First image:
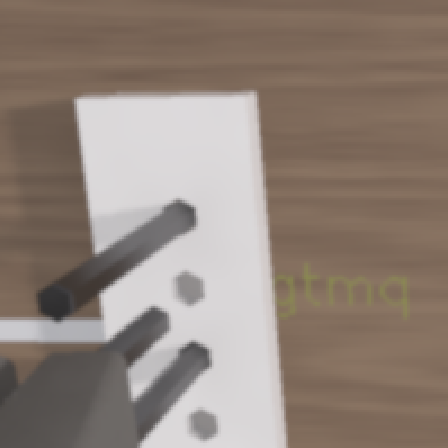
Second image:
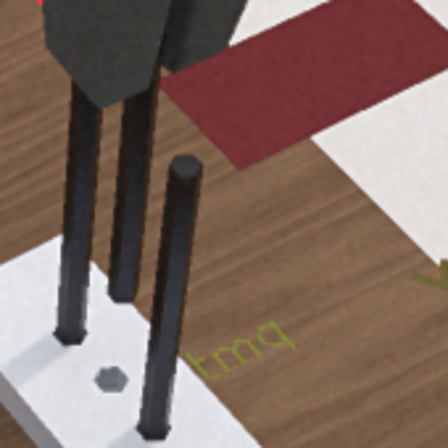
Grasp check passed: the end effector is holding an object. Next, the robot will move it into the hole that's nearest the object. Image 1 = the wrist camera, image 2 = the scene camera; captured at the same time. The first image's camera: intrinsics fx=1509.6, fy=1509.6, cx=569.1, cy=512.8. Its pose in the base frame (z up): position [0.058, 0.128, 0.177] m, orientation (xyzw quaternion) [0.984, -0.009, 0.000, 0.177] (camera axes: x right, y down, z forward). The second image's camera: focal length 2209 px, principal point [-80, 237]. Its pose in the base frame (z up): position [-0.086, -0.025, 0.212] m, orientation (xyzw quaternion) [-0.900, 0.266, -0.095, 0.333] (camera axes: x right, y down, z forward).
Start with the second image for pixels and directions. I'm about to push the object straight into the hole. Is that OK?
Yes. It's lined up and straight, so push it straight in.
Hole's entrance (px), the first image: [187, 288]
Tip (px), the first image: [155, 321]
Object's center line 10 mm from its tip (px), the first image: [129, 344]
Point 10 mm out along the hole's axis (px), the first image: [166, 308]
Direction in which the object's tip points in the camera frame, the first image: [0.00, -0.35, 0.94]
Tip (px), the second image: [122, 295]
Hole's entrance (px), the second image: [111, 379]
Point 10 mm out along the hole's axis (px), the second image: [116, 326]
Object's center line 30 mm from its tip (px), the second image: [140, 106]
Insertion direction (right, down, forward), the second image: [0.01, 0.65, 0.76]
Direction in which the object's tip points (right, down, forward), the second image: [0.01, 0.65, 0.76]
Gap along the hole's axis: 1.6 cm
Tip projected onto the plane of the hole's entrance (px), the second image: [113, 379]
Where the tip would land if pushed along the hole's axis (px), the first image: [190, 290]
